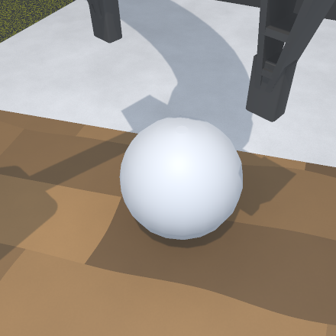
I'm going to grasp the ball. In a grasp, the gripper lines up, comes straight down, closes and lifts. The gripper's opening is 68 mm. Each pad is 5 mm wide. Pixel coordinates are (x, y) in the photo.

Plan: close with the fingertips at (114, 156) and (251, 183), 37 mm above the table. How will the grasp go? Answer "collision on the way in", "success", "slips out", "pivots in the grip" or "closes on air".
success
